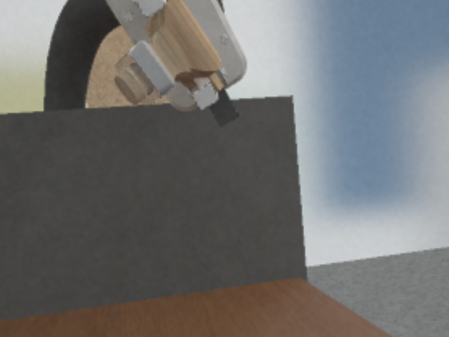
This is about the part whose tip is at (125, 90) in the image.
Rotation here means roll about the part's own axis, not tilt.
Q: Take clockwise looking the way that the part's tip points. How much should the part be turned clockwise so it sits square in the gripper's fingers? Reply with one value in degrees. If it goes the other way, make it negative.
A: -9.3

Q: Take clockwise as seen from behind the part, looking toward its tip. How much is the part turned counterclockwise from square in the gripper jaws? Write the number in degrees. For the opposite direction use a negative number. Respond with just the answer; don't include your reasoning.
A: -9.3
